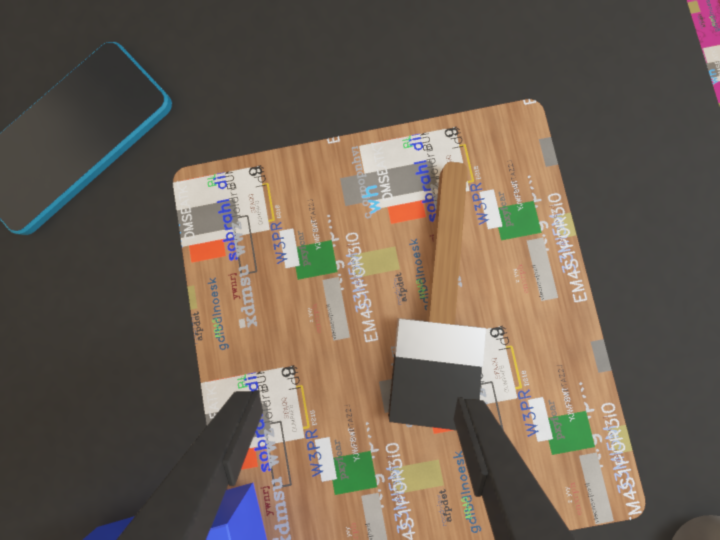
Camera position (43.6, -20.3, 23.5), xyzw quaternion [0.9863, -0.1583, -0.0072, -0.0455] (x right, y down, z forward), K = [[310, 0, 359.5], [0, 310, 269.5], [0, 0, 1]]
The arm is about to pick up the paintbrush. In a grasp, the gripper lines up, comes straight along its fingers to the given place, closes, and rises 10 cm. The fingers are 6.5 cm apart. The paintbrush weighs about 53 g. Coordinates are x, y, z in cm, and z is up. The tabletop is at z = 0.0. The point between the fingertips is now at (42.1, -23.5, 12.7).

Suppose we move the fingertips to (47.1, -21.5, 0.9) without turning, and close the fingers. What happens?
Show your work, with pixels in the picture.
Open fingertips: (375, 296) and (465, 299)
Their height above the table: 0.9 cm
Way in: clear.
The fingers overlap it by 0.6 cm from their tips.
Width at the pads: 1.8 cm
Once gripped, the pads press on it head-on.
Weight: about 53 g
Center of mass: (440, 324)
The pads can hold that.
Answer: It's held firmly, and lifts cleanly.
